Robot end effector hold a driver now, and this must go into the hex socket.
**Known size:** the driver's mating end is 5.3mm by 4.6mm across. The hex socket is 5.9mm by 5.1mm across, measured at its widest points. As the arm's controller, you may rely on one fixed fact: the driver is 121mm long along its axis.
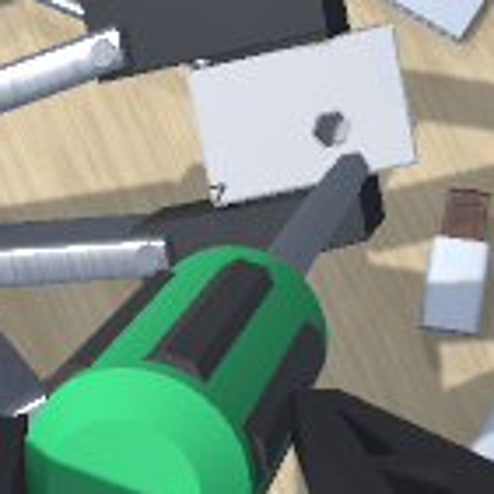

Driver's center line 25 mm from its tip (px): (325, 207)
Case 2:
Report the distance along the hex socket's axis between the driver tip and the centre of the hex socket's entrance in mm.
Unclear from nearly end-on: about 23 to 50 mm. A look from the side would settle it.
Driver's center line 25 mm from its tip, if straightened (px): (357, 189)
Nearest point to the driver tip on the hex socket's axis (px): (335, 147)
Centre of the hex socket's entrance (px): (332, 130)
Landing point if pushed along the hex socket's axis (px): (347, 148)
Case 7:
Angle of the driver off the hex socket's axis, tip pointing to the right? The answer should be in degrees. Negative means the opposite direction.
9
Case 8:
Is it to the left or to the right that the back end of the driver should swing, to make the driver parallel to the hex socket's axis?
Right
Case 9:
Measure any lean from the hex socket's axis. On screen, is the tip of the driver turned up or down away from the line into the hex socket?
up
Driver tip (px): (352, 168)
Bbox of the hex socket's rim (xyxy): [315, 113, 350, 147]
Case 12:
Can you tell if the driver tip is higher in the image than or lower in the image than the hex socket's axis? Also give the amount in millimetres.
Lower, 2.9 mm
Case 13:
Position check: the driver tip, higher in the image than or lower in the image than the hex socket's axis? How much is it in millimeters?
Lower, 2.9 mm
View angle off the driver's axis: 14°
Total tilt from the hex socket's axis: 11°
